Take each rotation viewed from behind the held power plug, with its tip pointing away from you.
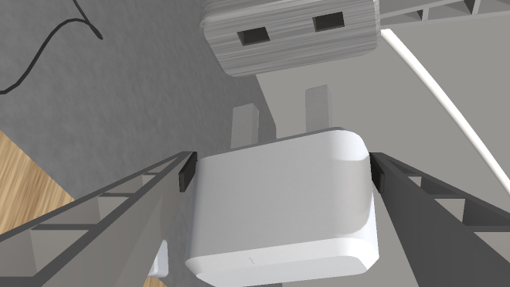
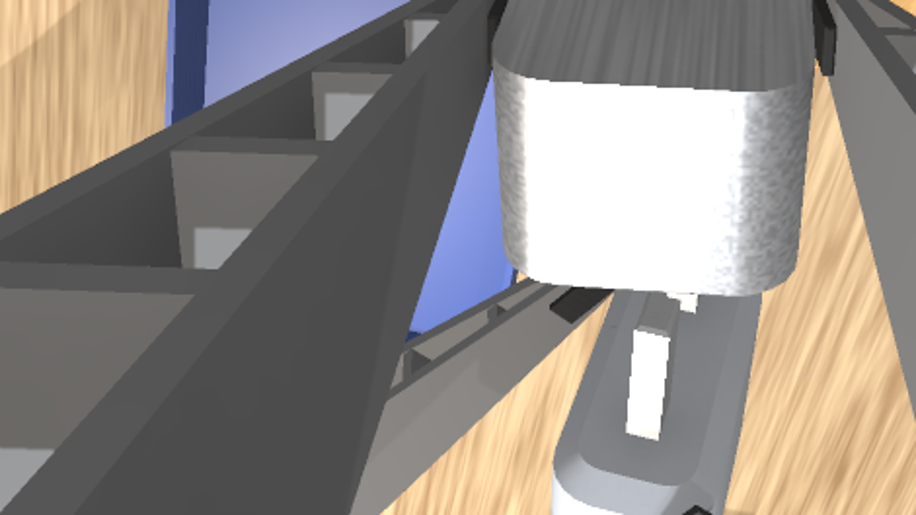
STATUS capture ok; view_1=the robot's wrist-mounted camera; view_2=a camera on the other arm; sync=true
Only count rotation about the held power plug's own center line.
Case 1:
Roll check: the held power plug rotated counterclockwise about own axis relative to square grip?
Yes
